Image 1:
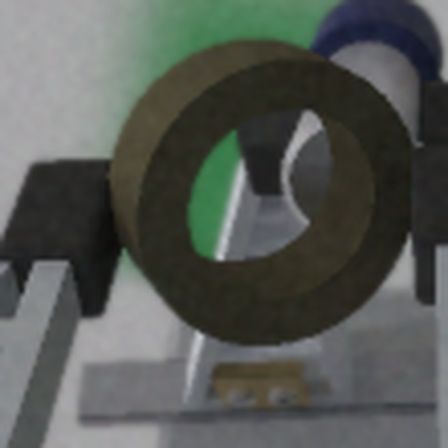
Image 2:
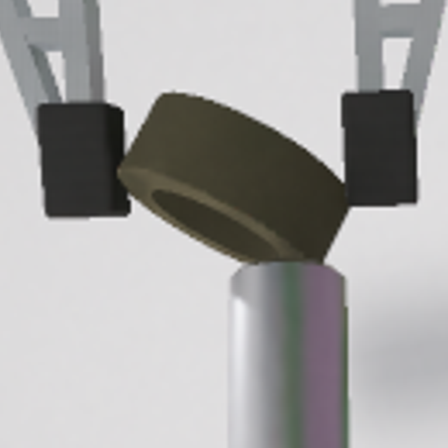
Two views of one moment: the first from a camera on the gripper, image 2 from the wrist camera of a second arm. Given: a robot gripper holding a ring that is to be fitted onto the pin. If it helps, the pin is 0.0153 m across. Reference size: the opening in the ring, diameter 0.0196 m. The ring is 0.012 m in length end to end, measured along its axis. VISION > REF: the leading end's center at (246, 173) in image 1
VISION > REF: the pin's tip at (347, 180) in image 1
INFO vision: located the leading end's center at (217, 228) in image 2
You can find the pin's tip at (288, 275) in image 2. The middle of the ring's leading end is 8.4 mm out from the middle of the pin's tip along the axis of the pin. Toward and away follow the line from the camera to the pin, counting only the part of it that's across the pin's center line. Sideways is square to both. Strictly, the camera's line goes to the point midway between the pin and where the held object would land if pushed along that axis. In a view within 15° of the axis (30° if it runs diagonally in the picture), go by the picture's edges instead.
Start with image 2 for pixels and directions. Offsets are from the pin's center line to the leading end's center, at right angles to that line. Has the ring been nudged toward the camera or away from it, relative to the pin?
Away from it

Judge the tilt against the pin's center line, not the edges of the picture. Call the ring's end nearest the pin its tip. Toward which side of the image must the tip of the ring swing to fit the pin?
Right

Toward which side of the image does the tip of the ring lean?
Left

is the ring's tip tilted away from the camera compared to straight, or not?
yes
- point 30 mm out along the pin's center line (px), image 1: (326, 270)
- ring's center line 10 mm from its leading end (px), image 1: (279, 200)
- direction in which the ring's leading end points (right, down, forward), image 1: [-0.46, -0.18, 0.87]
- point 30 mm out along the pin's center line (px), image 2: (287, 69)
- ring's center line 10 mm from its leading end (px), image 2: (250, 165)
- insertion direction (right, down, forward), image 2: [0.04, 0.97, -0.25]
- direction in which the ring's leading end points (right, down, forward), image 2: [-0.42, 0.89, -0.18]
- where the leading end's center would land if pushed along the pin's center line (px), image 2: (216, 287)
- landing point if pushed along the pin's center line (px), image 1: (257, 153)

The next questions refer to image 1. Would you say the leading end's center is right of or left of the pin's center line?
left

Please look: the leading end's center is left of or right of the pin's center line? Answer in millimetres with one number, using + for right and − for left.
-10.7
